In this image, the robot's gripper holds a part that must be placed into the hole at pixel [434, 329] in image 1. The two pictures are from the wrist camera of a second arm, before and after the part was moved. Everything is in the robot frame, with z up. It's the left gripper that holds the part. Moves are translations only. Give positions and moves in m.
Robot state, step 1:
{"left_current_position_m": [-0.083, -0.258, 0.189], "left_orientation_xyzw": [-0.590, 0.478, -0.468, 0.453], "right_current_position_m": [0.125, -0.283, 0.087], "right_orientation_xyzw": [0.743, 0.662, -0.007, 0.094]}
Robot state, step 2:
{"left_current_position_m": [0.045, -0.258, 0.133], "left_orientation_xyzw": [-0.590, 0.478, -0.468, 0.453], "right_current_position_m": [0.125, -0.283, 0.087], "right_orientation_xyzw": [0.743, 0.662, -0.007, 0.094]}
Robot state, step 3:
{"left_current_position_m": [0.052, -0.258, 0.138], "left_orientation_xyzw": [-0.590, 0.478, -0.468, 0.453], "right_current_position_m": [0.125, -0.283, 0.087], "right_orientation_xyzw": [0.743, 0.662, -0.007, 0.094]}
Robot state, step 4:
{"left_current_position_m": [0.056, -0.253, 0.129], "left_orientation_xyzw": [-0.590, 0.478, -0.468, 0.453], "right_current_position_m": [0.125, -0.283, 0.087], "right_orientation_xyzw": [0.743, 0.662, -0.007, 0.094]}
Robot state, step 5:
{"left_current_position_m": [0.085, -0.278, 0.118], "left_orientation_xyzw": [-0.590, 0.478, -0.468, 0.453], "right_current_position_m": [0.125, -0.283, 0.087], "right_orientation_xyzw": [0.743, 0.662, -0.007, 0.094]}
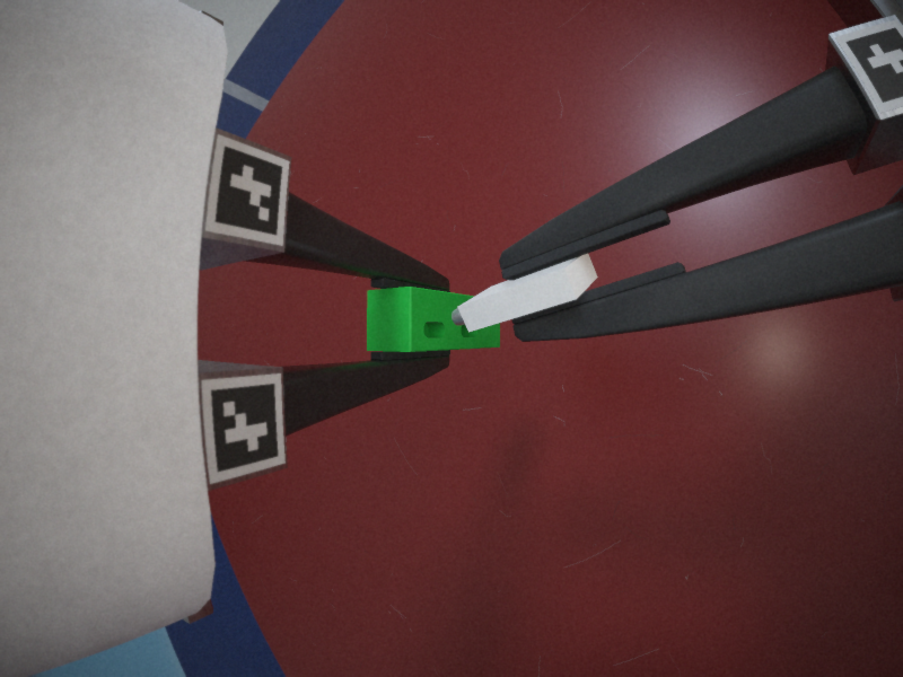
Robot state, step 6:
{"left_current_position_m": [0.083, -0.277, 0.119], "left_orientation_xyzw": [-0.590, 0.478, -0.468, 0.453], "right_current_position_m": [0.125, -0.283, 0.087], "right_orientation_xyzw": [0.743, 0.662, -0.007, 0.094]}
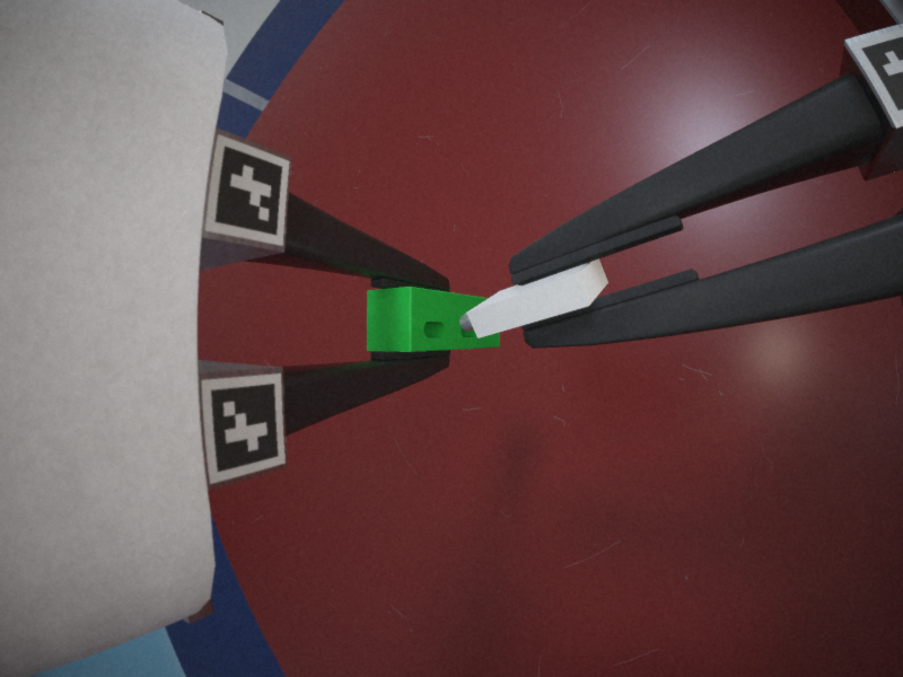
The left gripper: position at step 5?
[0.085, -0.278, 0.118]
